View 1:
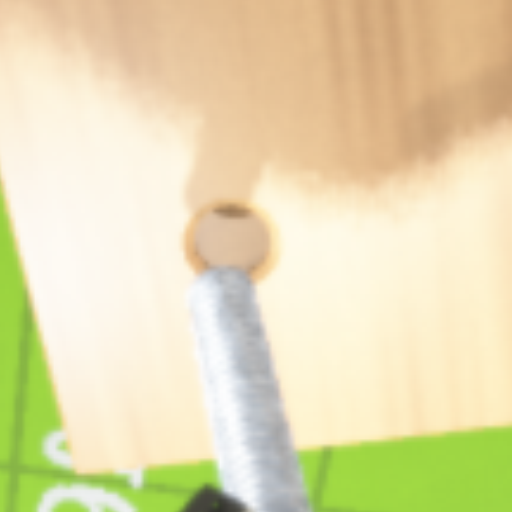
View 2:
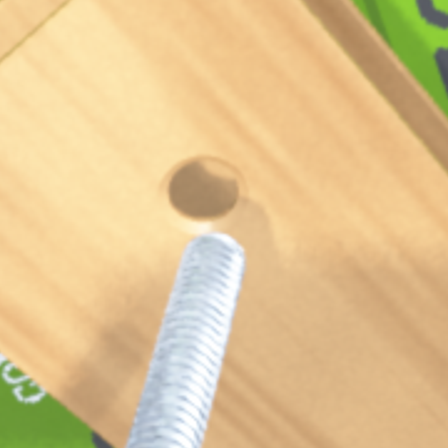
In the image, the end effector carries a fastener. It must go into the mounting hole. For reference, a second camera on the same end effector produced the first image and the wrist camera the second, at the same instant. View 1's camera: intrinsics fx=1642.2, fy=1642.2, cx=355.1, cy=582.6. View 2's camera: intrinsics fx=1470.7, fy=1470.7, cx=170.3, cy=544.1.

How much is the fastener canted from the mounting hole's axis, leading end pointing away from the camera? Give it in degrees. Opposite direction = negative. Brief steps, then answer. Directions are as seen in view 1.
Leading end at (221, 292)
20 mm back along its center line: (253, 438)
If it were straight, that would be at (215, 418)
The difference has a component of 20.5 px away from the camera
At about 11.32 px/mm, that's 20.5 / 11.32 = 1.8 mm
Its rear end leans asin(1.8 / 20) = 5° that way, so its leading end points towards the camera
Answer: -5
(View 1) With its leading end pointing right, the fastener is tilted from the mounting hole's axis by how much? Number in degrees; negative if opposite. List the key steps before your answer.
Leading end at (221, 292)
20 mm back along its center line: (253, 438)
If it were straight, that would be at (215, 418)
The difference has a component of 38.7 px right
At about 13.36 px/mm, that's 38.7 / 13.36 = 2.9 mm
Its rear end leans asin(2.9 / 20) = 8° that way, so its leading end points left
Answer: -8
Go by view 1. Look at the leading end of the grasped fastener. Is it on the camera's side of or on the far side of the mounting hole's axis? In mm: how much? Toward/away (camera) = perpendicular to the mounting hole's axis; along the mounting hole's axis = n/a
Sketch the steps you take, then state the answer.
View 1: leading end at (221, 292), mounting hole at (232, 244)
View 2: leading end at (215, 257), mounting hole at (203, 196)
Let g be the gap along the axis, d the offset away from view 1's camera, and s the offset to the right in view 1
s ≈ -0.8 mm
In view 1 it looks 4.0 mm out along the axis: 0.44 g + 0.9 d + 0.01 s = 4.0
In view 2 it looks 5.6 mm out along the axis: 0.53 g - 0.75 d + 0.4 s = 5.6
Solving: g = 10.3 mm, d = -0.6 mm
Answer: camera's side, 0.6 mm
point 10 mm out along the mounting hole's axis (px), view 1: (230, 297)
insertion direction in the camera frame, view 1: [-0.04, -0.61, 0.79]
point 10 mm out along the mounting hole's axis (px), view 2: (204, 254)
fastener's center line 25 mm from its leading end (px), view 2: (168, 430)
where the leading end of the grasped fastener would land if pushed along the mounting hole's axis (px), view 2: (213, 197)
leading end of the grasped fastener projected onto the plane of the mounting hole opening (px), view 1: (224, 238)
